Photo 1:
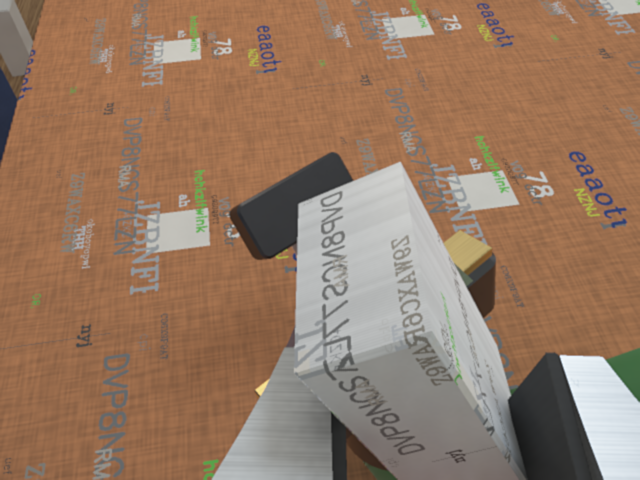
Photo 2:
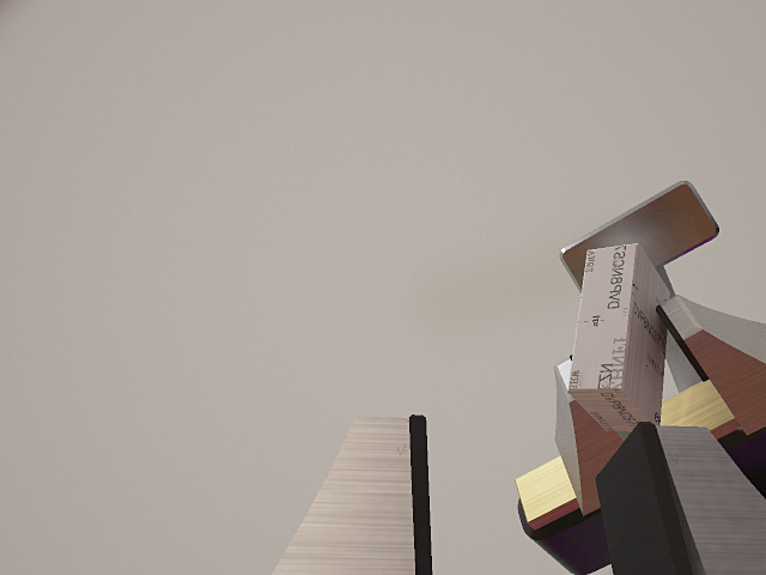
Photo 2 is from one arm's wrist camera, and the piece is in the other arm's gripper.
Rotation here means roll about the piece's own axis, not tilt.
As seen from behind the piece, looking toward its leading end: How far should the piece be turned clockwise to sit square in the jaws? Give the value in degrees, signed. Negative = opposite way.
31

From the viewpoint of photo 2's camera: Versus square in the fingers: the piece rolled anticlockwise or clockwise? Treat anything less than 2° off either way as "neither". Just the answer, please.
Clockwise

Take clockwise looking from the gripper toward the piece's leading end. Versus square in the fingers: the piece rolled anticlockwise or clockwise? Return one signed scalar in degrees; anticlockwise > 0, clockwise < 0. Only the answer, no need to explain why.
31

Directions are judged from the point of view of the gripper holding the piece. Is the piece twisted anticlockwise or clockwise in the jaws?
Anticlockwise
